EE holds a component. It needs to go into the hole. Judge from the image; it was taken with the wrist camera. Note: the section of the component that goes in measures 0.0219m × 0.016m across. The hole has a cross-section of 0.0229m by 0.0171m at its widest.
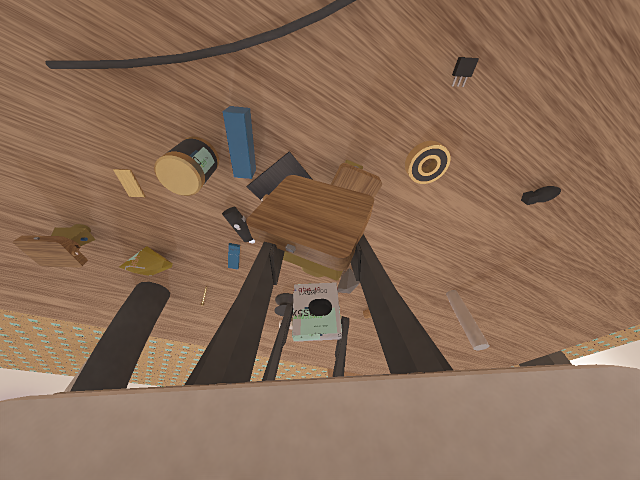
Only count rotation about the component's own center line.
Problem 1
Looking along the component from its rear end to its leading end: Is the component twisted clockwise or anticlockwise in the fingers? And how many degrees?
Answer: 27.2 degrees clockwise

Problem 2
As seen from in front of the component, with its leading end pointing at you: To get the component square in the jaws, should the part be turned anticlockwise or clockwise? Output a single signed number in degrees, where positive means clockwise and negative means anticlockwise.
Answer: 27.2

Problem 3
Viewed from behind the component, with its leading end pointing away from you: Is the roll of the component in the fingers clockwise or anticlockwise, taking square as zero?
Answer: Clockwise

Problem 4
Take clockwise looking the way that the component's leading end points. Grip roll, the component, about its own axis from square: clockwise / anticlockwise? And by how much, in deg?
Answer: 27.2 degrees clockwise
